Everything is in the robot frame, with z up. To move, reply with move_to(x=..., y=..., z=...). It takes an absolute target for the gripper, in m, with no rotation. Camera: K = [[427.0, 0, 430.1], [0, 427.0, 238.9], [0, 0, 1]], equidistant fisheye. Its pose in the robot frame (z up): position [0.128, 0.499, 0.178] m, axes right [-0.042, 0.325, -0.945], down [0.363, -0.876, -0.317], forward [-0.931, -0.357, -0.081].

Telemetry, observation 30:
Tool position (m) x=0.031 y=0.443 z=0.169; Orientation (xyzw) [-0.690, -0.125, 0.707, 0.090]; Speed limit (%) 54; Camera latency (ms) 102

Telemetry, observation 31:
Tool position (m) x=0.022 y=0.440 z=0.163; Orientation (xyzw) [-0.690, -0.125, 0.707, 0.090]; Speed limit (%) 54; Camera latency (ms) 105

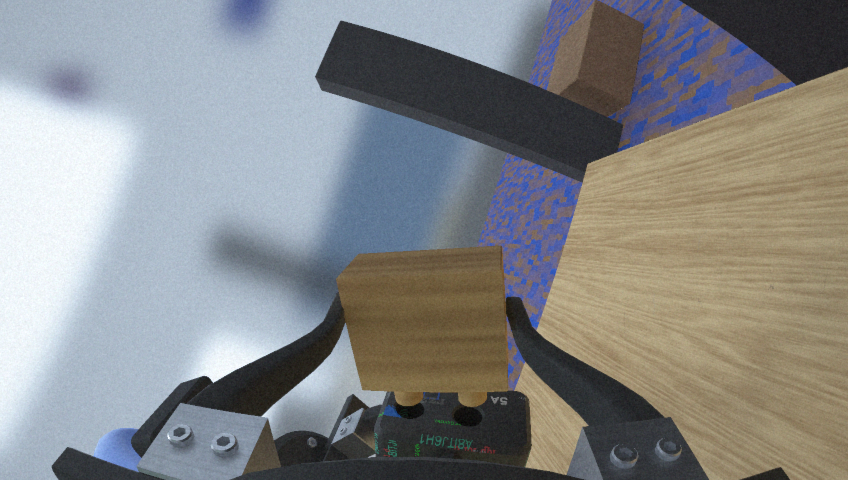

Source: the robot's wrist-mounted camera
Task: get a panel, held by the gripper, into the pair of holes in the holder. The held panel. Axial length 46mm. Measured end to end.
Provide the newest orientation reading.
[-0.690, -0.125, 0.707, 0.090]
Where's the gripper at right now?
x=0.022 y=0.440 z=0.163
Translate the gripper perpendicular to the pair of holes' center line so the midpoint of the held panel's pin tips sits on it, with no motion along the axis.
move_to(x=0.015, y=0.440, z=0.163)
